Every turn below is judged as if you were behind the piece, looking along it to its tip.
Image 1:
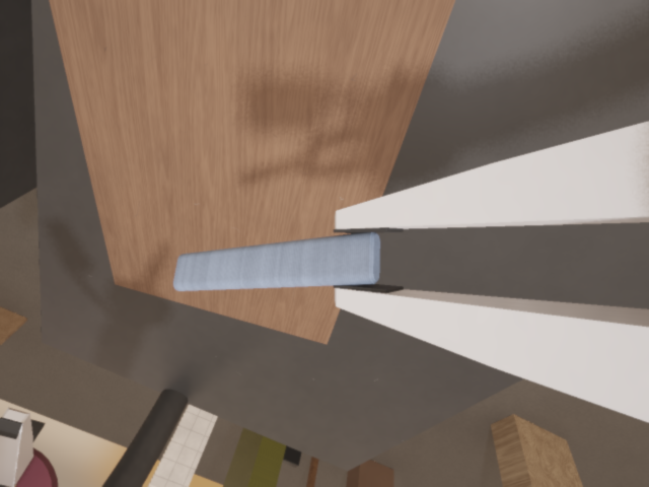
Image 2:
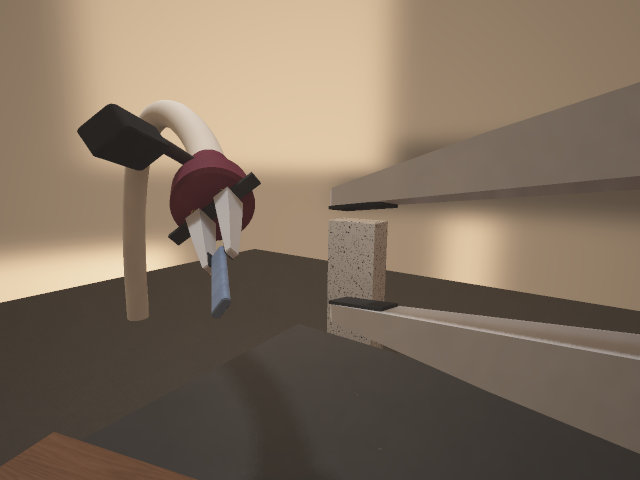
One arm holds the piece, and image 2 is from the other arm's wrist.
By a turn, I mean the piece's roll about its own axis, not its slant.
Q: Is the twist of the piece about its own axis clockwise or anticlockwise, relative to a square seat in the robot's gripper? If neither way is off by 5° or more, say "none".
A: Clockwise
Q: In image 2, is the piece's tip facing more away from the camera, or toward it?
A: Toward
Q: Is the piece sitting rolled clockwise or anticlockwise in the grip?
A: Clockwise
